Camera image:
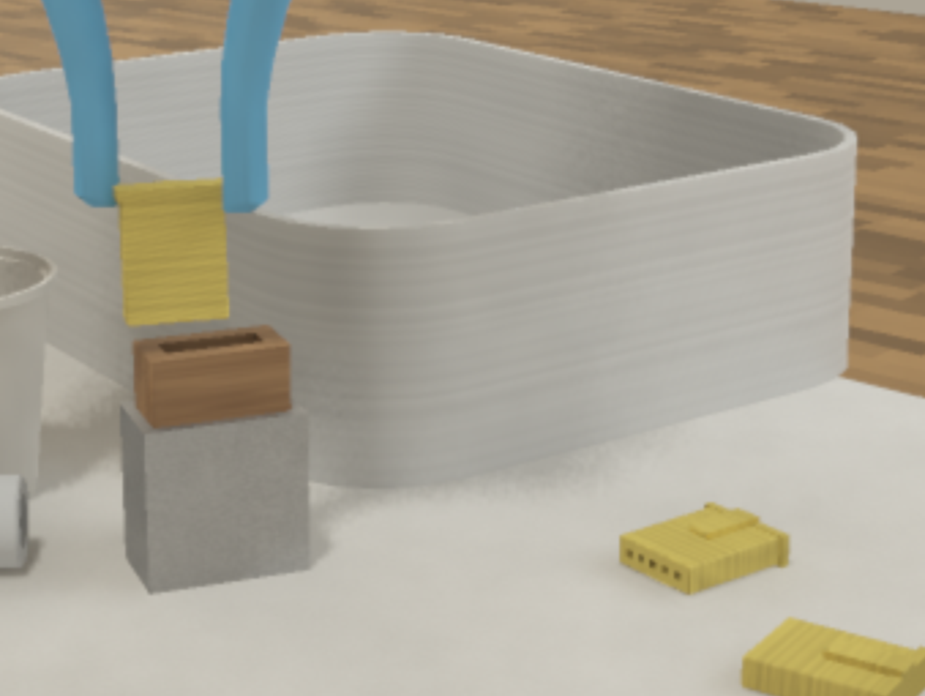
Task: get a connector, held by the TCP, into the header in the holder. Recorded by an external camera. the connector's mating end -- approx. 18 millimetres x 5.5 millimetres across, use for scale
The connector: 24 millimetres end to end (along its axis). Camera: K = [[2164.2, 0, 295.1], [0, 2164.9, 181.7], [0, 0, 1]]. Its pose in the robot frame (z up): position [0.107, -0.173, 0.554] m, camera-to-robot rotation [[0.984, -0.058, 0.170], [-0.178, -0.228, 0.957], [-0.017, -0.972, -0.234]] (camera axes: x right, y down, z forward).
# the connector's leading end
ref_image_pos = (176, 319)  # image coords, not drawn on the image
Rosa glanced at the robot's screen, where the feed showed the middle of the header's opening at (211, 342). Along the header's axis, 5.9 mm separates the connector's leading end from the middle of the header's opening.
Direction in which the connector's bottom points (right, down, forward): [0.03, 0.98, 0.19]
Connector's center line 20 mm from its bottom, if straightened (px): (172, 208)
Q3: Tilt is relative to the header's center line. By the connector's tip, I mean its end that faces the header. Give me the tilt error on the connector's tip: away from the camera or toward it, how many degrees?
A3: Toward the camera, 3°
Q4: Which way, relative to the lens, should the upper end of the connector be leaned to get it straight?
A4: Toward the lens
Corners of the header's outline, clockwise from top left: (156, 344), (255, 332), (265, 341), (165, 353)
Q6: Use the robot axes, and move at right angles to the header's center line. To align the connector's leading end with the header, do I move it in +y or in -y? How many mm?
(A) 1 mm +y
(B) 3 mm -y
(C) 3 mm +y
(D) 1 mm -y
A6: C
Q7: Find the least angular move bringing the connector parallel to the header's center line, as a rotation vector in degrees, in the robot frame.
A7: [3, 0, 0]
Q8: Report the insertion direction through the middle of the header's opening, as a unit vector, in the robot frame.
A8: [0.00, 0.00, -1.00]
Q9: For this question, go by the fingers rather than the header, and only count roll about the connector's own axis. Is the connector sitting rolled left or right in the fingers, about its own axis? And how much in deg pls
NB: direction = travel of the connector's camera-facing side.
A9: Right, 25°
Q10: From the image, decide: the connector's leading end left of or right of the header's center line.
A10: Left
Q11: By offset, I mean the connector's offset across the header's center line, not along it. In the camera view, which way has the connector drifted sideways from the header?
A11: To the left
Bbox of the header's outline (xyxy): [156, 332, 265, 353]
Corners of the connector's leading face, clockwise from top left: (123, 319), (224, 311), (229, 318), (126, 327)
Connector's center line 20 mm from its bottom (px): (171, 206)
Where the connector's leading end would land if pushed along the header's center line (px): (177, 351)
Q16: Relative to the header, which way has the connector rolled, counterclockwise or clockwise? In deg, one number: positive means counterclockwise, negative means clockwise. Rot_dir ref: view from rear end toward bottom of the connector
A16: -7
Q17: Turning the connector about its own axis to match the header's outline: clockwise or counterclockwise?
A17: Counterclockwise
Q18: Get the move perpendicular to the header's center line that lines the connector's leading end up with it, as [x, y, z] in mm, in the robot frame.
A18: [6.4, 3.3, 0.0]
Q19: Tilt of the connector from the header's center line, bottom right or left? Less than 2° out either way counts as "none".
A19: none
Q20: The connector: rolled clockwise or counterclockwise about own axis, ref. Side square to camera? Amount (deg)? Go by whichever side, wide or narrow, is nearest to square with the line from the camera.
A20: Counterclockwise, 7°
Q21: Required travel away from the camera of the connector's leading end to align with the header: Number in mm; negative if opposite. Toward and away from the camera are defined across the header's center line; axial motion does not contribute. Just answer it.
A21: 4
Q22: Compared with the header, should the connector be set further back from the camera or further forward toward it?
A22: Further back
